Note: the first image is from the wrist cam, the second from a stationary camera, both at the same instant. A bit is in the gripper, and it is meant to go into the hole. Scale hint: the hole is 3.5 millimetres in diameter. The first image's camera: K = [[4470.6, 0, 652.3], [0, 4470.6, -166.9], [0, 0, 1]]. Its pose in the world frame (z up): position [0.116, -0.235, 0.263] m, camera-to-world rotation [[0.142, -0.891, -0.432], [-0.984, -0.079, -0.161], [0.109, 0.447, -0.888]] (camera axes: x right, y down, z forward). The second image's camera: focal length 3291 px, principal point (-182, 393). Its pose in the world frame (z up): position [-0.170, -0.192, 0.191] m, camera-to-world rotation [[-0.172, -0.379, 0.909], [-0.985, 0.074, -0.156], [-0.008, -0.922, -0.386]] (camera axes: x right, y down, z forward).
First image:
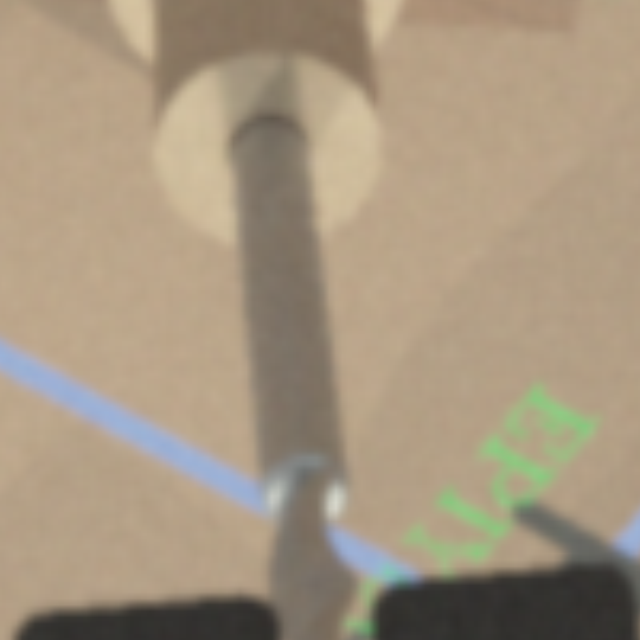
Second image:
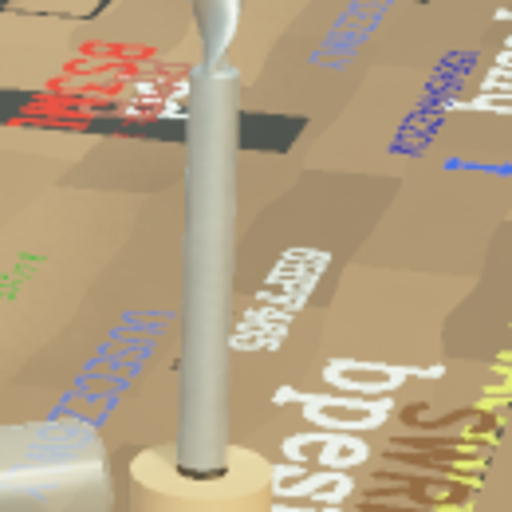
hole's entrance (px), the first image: (268, 151)
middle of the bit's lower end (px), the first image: (269, 152)
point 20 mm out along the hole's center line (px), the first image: (286, 422)
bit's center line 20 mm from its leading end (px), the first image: (295, 398)
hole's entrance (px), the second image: (201, 469)
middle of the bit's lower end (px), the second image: (201, 465)
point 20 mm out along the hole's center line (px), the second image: (213, 184)
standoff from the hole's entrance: 0.2 mm
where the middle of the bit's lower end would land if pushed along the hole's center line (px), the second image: (201, 469)
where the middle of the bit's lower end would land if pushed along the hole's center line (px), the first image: (269, 149)
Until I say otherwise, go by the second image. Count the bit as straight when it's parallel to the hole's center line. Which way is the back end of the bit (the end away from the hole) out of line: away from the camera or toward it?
Away from the camera
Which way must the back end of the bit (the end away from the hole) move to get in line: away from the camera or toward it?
Toward it
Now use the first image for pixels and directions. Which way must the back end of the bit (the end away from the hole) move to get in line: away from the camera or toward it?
Away from the camera
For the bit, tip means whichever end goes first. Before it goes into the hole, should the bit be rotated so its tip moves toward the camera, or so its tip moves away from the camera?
It should be rotated so its tip moves toward the camera.
